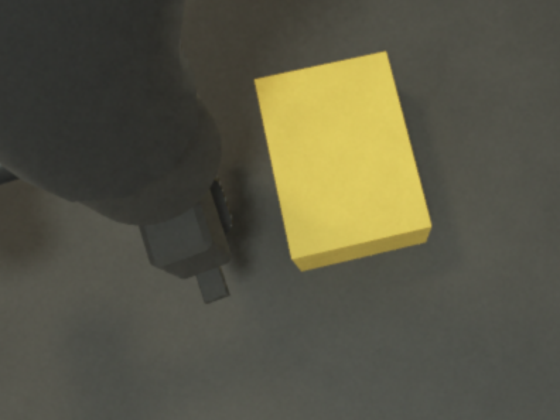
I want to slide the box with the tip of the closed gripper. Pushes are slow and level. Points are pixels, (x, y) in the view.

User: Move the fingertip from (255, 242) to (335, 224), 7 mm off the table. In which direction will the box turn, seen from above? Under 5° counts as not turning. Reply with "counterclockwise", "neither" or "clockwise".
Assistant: counterclockwise
